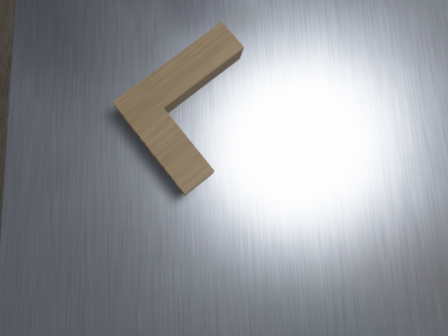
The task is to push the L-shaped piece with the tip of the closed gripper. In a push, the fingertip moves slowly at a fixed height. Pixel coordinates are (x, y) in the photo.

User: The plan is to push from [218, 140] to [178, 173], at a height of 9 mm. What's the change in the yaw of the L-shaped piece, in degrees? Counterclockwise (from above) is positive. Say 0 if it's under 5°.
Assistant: -23

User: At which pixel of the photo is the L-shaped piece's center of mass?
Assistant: [177, 105]
